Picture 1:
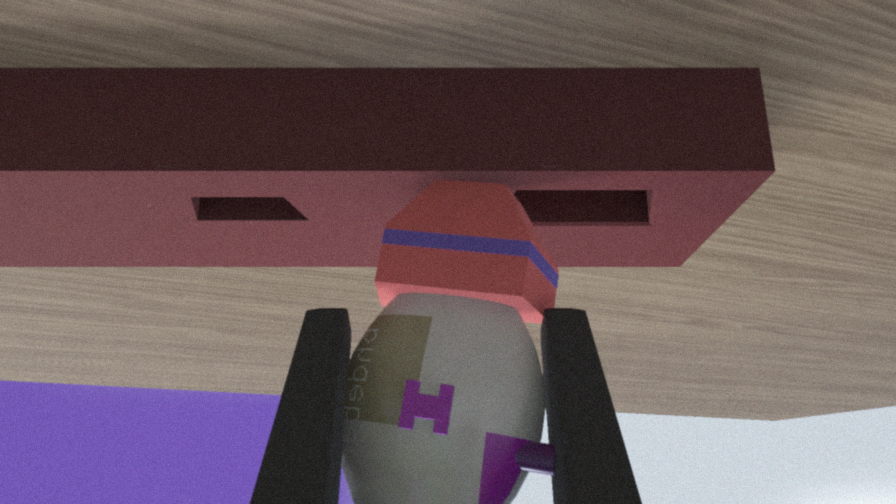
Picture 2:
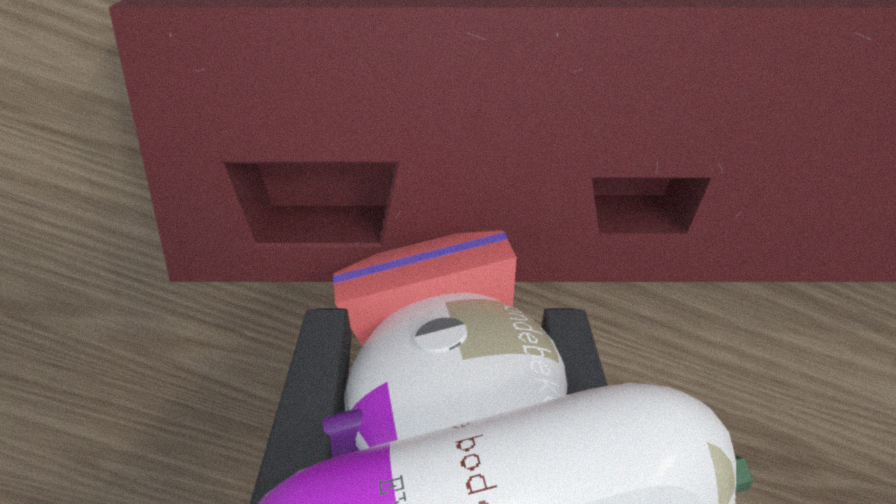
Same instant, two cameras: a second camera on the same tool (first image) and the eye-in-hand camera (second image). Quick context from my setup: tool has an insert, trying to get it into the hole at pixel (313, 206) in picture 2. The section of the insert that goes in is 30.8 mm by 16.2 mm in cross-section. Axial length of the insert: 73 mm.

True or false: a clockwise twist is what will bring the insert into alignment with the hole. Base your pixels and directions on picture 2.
True
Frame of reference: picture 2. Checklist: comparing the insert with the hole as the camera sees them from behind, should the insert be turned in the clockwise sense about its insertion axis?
Yes
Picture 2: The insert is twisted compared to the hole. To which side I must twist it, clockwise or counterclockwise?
Clockwise
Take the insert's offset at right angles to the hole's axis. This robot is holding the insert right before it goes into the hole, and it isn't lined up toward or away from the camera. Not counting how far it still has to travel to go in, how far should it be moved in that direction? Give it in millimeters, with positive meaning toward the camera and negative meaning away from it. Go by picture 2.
+6.7 mm
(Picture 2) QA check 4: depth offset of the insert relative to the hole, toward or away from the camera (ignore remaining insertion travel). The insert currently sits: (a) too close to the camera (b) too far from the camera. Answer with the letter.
b
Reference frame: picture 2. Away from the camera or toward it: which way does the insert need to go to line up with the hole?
toward
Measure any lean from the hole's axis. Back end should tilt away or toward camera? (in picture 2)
away
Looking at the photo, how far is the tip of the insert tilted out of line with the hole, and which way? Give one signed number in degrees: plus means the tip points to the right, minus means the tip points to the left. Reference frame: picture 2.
-9°
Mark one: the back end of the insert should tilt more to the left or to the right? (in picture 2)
left
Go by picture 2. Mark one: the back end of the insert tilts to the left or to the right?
right
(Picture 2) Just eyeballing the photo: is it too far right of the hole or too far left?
It's too far right.
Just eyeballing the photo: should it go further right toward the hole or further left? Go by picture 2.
It should go further left.
